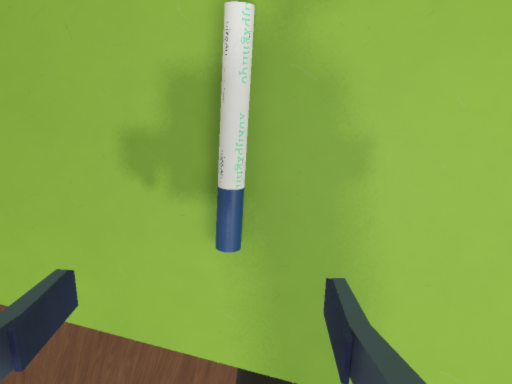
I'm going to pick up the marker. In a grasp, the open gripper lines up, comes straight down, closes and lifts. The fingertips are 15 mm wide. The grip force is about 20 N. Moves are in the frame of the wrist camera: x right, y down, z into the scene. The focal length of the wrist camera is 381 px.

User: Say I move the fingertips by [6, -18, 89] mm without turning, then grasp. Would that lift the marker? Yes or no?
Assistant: No
